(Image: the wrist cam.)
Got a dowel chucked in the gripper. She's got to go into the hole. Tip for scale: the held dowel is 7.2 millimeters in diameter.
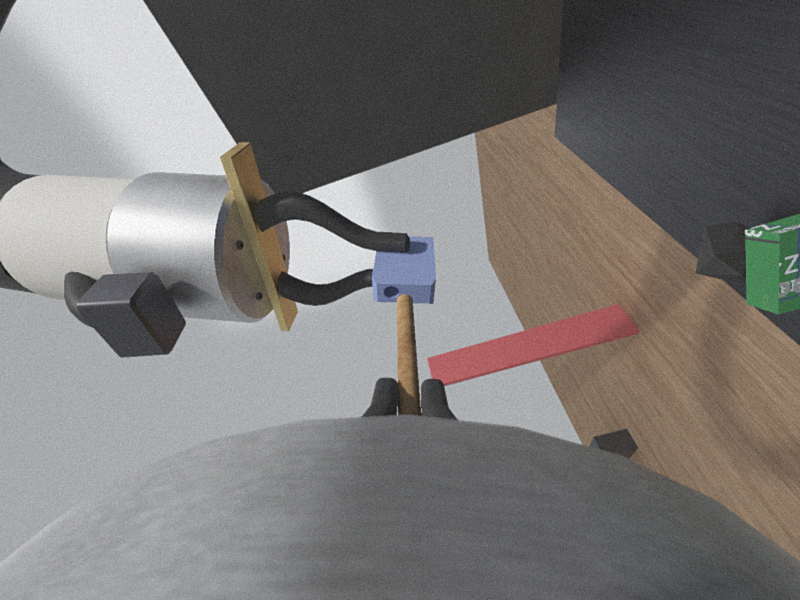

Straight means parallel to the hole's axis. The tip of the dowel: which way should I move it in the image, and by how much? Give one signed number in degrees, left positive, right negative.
-3°
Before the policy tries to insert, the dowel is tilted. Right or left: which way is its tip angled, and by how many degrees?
Left, 3 degrees
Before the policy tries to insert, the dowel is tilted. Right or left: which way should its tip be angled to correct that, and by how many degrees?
Right, 3 degrees
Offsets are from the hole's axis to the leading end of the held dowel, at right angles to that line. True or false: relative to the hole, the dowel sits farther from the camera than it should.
False
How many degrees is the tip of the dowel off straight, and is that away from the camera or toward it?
5°, away from the camera
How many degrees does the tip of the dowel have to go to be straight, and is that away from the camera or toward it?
5°, toward the camera
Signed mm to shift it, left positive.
6.5 mm
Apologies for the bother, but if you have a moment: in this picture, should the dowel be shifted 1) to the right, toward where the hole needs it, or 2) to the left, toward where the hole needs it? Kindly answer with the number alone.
2
